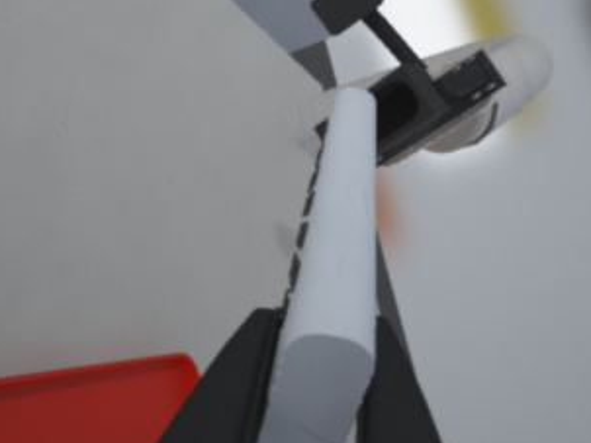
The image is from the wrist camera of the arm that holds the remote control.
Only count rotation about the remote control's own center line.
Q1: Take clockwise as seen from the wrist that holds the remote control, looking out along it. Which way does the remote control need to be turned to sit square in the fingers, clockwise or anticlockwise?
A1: Anticlockwise
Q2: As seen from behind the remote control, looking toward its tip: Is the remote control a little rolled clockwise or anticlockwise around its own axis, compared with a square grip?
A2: Clockwise
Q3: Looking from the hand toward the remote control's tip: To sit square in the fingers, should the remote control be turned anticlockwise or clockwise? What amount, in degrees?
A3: Anticlockwise, 12°
